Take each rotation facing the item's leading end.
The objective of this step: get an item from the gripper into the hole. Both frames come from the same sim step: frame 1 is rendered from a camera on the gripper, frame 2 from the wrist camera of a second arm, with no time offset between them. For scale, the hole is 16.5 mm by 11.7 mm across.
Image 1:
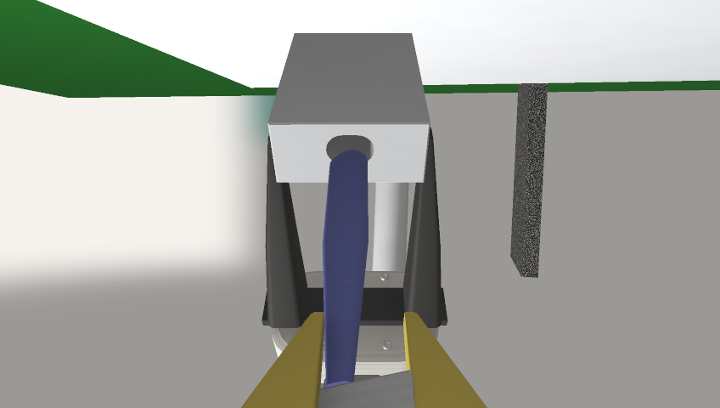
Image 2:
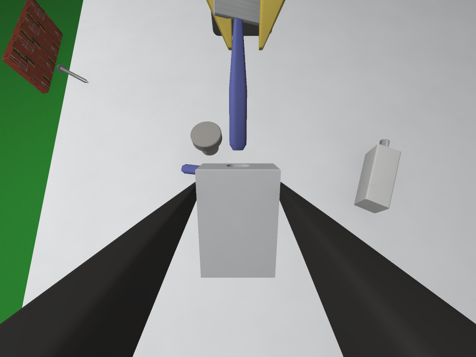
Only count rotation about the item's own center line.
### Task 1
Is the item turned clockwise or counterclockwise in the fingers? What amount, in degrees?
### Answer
Clockwise, 22°
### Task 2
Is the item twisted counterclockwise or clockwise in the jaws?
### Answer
Clockwise
